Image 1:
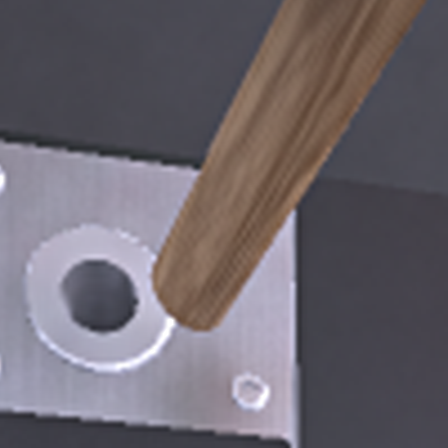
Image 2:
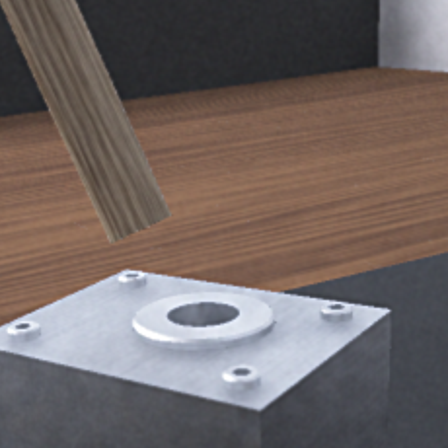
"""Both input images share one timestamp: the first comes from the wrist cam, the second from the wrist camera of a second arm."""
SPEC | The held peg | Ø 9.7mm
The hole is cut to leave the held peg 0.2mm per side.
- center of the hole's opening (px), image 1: (99, 296)
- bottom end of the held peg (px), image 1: (189, 292)
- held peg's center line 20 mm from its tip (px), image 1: (248, 186)
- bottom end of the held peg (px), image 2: (141, 229)
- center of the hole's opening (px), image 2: (203, 314)
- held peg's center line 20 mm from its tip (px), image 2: (82, 99)
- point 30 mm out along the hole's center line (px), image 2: (192, 87)
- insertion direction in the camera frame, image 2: [0.07, 0.93, 0.36]
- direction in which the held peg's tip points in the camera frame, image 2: [0.42, 0.90, 0.10]
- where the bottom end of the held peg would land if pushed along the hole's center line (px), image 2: (145, 292)
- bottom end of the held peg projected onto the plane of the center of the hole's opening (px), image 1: (197, 339)
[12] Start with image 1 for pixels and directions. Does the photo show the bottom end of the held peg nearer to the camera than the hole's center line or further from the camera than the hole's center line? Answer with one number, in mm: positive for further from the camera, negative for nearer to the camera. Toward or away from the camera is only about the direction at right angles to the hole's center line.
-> -7.3
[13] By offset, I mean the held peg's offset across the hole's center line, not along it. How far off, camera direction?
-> 7.3 mm too close to the camera.
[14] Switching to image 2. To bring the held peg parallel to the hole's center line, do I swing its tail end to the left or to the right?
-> right
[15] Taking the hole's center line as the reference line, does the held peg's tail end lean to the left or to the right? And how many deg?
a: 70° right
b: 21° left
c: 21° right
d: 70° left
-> b
